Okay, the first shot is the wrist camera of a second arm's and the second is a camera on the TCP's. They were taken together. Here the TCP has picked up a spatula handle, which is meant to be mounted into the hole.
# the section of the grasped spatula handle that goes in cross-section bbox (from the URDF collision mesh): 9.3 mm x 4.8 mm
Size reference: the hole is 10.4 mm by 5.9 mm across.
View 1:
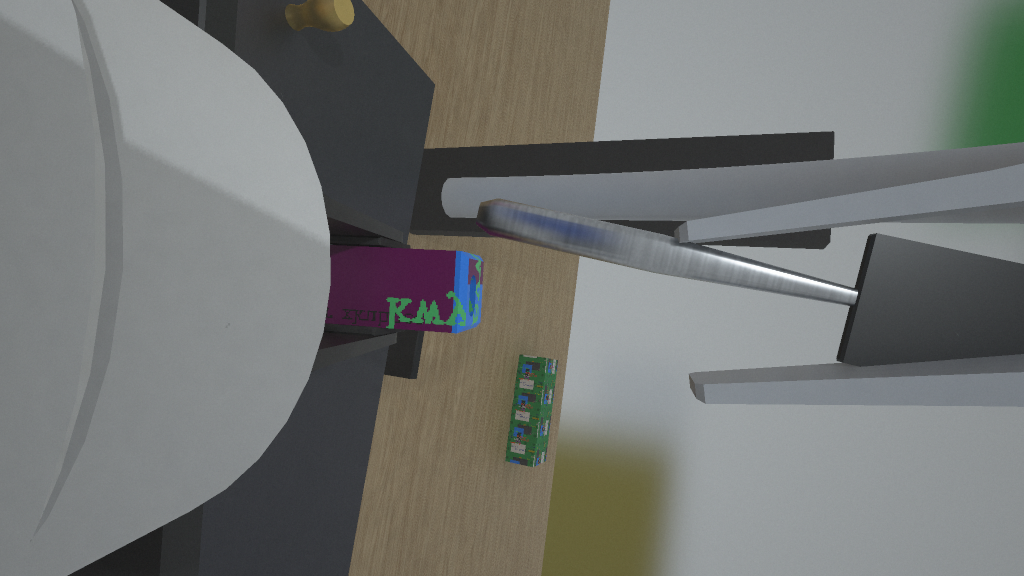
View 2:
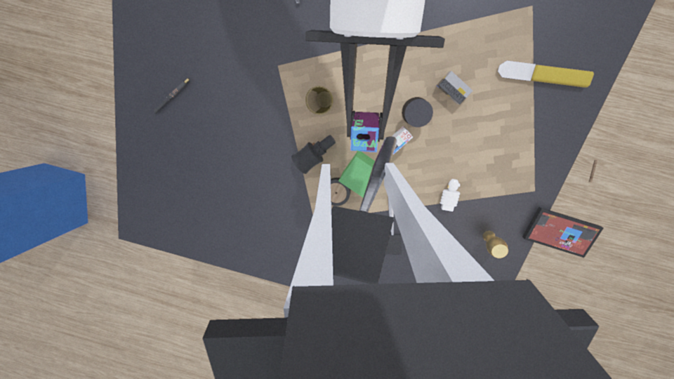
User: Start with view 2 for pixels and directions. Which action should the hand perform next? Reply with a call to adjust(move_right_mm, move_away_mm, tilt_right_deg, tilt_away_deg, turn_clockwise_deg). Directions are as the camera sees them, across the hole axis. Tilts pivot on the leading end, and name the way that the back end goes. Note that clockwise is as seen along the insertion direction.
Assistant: adjust(-20.4, -0.1, 10, -3, 0)
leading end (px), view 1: (478, 213)
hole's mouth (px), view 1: (472, 295)
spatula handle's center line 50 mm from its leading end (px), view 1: (682, 259)
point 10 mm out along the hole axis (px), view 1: (512, 298)
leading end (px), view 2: (391, 138)
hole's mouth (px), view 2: (363, 137)
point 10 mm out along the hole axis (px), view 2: (362, 142)
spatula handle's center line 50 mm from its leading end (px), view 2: (378, 172)
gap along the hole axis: 0.7 mm
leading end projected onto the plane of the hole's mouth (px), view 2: (391, 137)
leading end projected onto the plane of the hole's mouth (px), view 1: (476, 213)
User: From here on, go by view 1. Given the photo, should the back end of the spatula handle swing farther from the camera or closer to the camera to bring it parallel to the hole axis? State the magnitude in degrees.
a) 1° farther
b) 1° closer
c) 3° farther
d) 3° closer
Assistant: d
